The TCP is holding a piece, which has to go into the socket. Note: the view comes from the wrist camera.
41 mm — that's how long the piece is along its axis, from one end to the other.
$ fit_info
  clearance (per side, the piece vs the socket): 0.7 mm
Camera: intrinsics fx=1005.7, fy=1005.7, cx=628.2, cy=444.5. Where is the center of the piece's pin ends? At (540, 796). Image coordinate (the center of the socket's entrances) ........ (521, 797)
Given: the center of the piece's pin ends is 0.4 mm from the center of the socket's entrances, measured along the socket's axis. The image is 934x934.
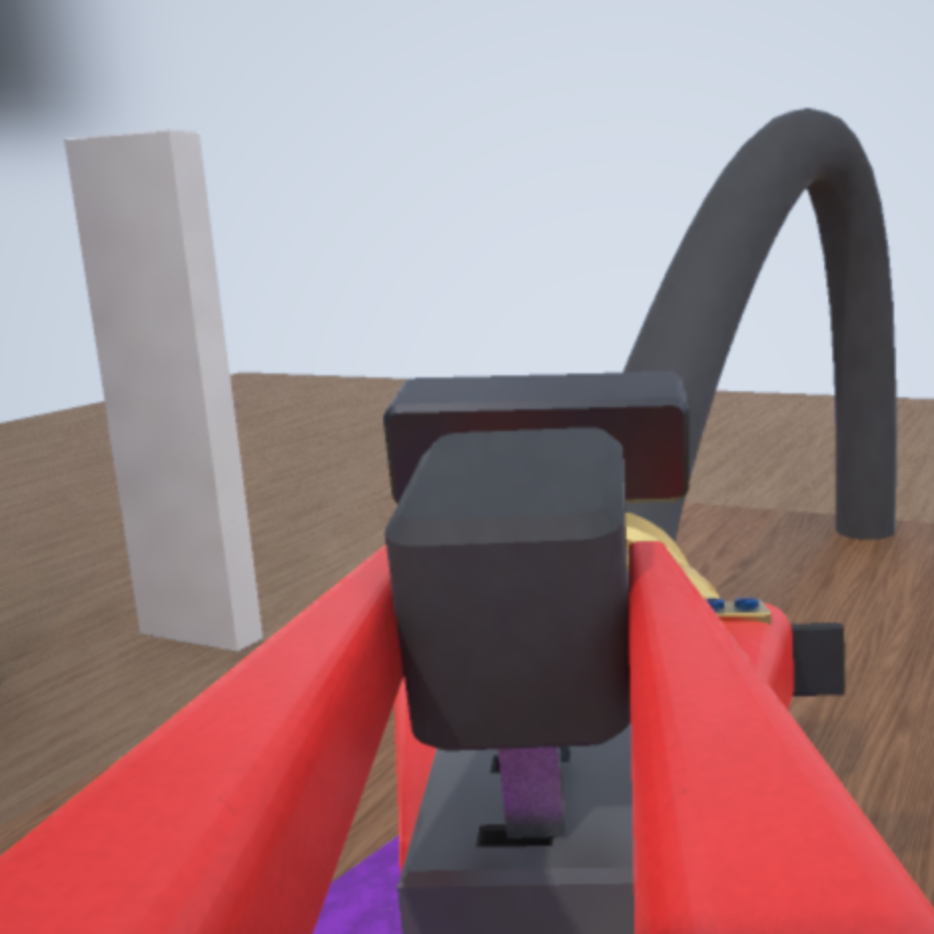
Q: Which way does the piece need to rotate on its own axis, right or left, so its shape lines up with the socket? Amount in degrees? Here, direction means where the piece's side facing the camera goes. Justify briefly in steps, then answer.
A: Across its tip, its midline runs from (513, 797) to (567, 795)
Matched to the socket, that would run from (513, 797) to (567, 795)
So it's rolled about 0°
So: 0 degrees

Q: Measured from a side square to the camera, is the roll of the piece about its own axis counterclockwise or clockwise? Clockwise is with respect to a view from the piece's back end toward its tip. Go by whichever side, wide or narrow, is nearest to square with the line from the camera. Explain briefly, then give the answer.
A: Across its tip, its midline runs from (513, 797) to (567, 795)
Square to the camera, that would run from (513, 799) to (567, 792)
So it's rolled about 7° clockwise
So: Clockwise

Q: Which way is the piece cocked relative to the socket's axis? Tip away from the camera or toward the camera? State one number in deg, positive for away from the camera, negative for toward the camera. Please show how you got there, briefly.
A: If it were straight, the piece would be seen about 52° from end-on
It's seen about 51° from end-on
Its back end leans 52 - 51 = 1° toward the camera, so its tip points away from the camera
So: 1

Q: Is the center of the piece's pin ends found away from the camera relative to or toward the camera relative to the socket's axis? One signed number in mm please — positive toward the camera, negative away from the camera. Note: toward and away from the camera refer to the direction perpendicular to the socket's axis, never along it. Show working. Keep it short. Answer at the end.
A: Tip at (540, 796), socket at (521, 797)
Gap along the axis ≈ 0.4 mm
Pushed straight in, it lands at (540, 799)
Its miss has a component of 3.1 px toward the camera
Scale that way ≈ 5.59 px/mm
Offset = 3.1 / 5.59 = 0.6 mm
So: 0.6

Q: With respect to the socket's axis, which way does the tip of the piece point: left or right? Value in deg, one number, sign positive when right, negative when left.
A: 2

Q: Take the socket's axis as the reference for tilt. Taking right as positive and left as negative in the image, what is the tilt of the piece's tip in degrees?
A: 2°

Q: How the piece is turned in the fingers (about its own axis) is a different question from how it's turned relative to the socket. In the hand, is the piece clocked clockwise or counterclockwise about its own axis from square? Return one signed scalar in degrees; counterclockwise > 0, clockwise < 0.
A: 0

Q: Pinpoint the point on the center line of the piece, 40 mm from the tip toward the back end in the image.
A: (513, 477)

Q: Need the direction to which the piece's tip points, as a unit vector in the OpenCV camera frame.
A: [0.04, 0.94, 0.35]

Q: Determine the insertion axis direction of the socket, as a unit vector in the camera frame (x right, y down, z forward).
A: [0.01, 0.95, 0.32]

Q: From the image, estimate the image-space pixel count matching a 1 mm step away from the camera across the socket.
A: 5.6

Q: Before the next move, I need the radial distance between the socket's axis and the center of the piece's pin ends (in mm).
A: 2.3 mm
